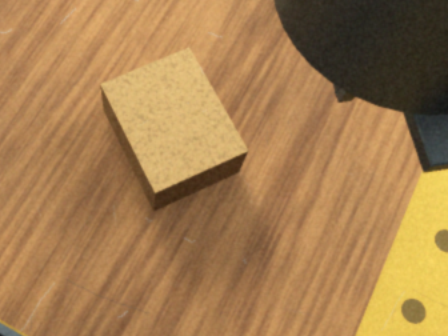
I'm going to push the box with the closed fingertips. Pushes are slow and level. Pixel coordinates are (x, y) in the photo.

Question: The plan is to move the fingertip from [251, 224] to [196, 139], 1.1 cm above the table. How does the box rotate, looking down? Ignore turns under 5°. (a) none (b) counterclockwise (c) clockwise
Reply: b
